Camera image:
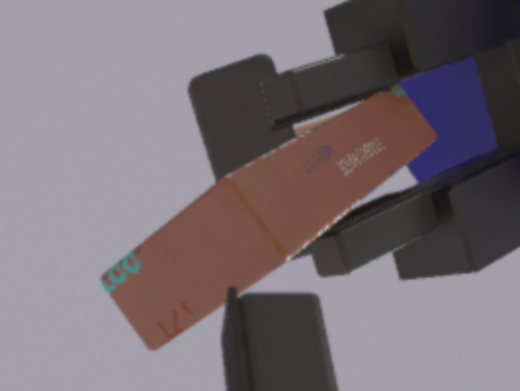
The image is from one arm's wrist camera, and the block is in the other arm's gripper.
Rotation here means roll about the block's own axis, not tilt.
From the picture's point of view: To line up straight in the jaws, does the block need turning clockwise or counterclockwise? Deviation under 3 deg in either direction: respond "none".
clockwise
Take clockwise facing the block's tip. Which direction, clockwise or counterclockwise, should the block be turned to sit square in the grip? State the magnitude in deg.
20 deg clockwise
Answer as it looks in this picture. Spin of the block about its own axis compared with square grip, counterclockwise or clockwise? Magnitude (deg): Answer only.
20 deg counterclockwise
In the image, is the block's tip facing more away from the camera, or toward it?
toward
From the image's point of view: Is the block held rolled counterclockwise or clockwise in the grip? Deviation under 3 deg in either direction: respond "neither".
counterclockwise
